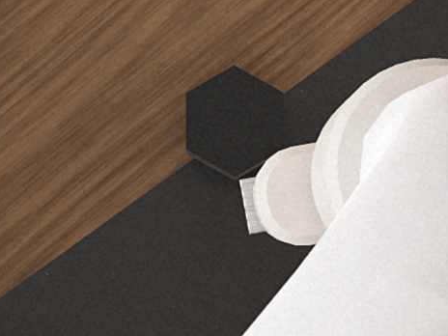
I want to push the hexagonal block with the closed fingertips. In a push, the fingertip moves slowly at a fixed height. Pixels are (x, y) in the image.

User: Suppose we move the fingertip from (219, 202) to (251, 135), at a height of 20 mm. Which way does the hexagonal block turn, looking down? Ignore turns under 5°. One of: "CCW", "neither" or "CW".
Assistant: CCW
